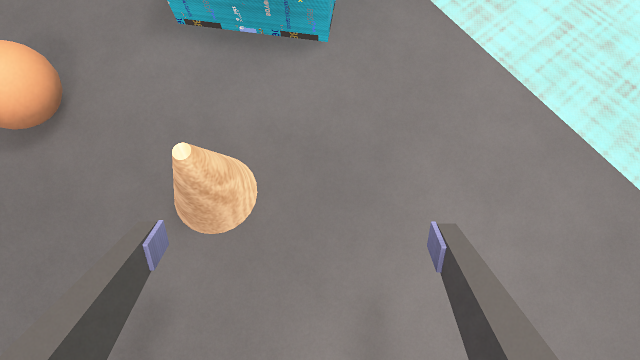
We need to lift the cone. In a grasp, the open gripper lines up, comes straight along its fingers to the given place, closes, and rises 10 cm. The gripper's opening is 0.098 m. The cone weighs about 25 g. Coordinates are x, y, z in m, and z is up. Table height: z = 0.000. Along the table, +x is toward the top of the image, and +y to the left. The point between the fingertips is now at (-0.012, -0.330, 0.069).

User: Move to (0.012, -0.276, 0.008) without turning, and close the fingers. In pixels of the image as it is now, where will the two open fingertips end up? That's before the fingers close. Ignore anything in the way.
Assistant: (118, 213) and (296, 215)

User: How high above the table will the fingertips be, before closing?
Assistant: 0.008 m

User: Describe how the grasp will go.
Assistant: It slips out of the fingers as they lift.
